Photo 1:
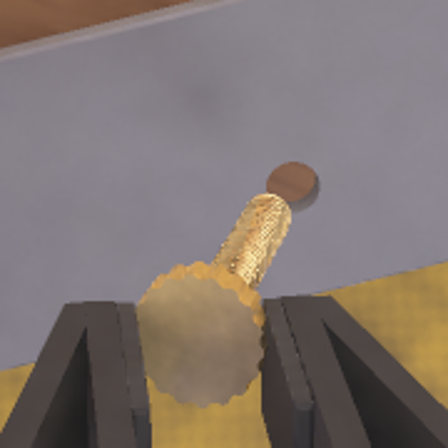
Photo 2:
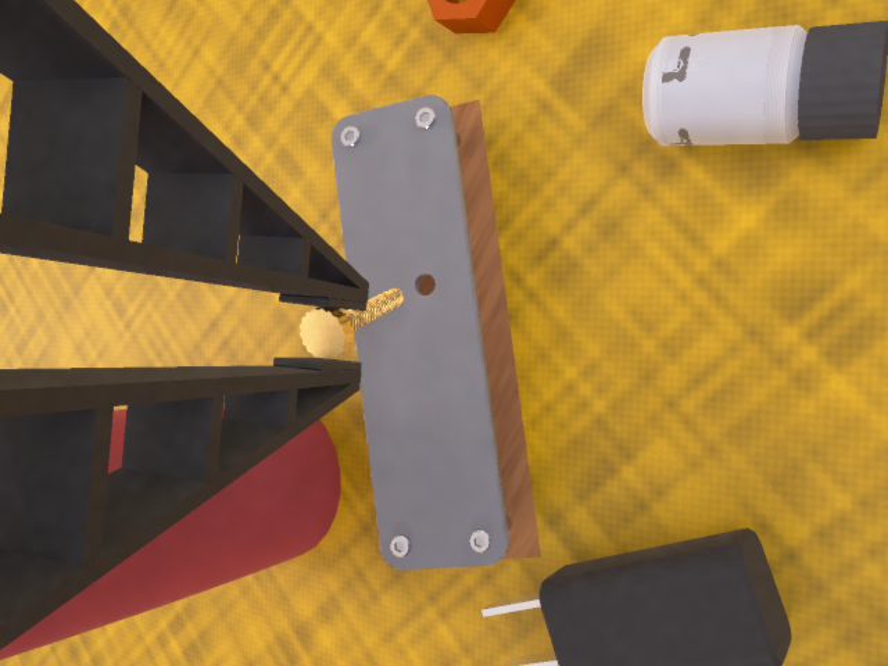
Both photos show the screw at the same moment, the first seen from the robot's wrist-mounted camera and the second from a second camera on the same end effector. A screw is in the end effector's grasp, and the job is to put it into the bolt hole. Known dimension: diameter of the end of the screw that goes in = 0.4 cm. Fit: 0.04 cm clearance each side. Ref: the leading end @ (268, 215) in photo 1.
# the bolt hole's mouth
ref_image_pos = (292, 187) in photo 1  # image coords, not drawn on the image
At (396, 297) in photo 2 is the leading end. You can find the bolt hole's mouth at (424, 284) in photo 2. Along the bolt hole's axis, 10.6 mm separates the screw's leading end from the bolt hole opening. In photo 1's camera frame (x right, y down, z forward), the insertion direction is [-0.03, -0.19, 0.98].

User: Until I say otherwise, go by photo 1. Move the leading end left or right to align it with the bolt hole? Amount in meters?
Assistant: right, 0.0028 m
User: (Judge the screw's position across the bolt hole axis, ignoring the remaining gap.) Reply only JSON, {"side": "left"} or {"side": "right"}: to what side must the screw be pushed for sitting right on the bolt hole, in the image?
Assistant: {"side": "right"}
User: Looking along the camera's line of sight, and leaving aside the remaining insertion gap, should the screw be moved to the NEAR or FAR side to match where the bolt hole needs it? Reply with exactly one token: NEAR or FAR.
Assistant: FAR
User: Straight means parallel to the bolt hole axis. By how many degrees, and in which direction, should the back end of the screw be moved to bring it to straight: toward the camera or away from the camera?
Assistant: 11°, away from the camera
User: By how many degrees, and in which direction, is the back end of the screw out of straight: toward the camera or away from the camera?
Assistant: 11°, toward the camera
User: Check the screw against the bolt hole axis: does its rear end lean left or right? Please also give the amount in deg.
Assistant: left, 16°
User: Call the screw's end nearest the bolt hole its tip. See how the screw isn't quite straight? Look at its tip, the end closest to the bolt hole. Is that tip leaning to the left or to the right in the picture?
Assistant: Right
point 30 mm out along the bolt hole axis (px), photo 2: (369, 270)
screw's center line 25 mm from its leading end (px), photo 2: (330, 330)
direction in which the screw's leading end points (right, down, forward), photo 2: [0.41, -0.28, 0.87]
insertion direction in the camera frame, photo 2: [0.32, 0.03, 0.95]
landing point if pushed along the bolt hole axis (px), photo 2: (414, 300)
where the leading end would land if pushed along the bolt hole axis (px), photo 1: (252, 165)
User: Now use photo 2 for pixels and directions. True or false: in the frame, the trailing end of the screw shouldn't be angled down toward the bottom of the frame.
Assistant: True
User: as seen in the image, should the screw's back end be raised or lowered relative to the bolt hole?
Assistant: it should be raised.
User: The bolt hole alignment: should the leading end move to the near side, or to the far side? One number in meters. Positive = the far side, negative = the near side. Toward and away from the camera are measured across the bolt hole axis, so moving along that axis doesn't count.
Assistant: -0.0016
